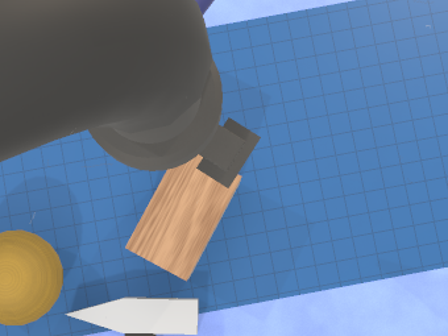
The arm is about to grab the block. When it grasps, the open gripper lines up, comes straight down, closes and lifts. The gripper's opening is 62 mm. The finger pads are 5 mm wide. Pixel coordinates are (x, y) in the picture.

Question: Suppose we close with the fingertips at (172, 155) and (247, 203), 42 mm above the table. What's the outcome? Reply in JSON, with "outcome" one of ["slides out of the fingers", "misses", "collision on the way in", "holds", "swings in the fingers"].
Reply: {"outcome": "holds"}
